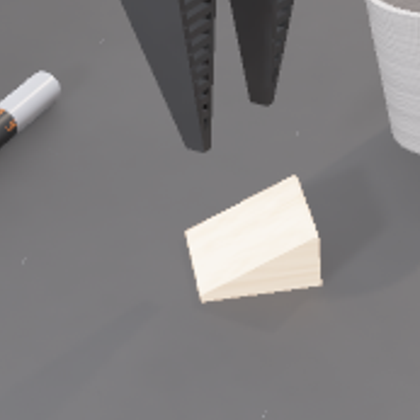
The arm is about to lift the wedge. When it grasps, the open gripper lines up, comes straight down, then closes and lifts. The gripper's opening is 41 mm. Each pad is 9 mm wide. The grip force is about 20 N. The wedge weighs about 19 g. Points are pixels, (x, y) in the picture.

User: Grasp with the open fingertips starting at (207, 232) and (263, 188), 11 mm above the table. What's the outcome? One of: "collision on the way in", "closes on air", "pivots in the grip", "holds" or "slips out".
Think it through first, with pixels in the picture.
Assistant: Way in: clear.
The fingers overlap it by 4 mm from their tips.
They meet a corner or a slope.
That's too steep for friction to hold.
Answer: slips out
